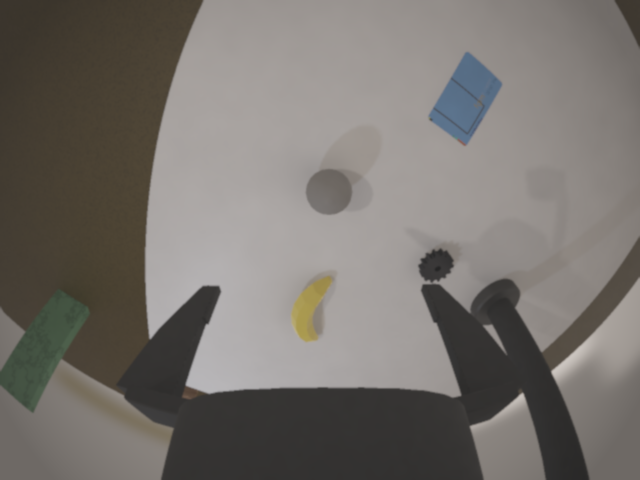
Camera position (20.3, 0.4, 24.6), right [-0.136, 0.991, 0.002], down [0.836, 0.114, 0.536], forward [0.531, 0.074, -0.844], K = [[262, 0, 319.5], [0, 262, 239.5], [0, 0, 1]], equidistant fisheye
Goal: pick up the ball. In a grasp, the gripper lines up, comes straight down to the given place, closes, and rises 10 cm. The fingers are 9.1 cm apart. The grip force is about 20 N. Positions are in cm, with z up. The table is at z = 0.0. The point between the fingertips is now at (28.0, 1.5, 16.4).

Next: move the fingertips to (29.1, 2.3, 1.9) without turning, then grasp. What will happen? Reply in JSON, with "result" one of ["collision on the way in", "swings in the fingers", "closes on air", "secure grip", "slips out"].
{"result": "secure grip"}

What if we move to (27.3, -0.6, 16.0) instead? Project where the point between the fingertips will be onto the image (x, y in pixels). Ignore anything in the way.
(275, 265)

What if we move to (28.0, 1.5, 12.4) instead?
(320, 240)

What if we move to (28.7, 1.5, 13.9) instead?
(318, 267)

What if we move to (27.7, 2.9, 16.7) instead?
(355, 293)

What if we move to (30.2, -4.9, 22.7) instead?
(144, 418)

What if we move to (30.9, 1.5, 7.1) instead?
(315, 235)

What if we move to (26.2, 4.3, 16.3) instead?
(393, 262)
